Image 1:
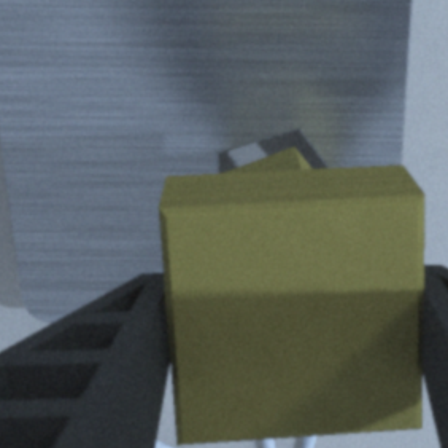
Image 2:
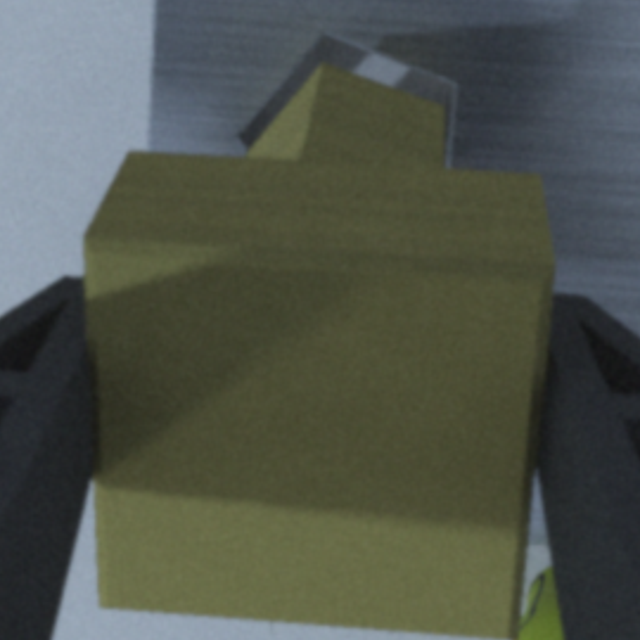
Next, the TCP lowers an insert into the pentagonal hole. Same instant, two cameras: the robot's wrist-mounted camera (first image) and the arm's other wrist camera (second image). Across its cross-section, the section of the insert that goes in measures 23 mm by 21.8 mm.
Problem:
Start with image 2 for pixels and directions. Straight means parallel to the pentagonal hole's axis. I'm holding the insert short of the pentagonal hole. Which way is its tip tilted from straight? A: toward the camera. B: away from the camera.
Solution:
A

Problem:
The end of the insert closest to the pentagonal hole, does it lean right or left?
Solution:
It leans right.

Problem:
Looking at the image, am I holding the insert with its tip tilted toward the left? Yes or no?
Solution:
No

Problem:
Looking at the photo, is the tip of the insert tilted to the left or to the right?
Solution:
To the right.

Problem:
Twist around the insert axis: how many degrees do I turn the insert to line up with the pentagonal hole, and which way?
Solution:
2.0°, clockwise

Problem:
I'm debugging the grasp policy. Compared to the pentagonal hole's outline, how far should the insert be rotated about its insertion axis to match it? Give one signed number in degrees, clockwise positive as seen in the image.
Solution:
2.0°

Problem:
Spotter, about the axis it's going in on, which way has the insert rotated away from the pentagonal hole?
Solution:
Counterclockwise
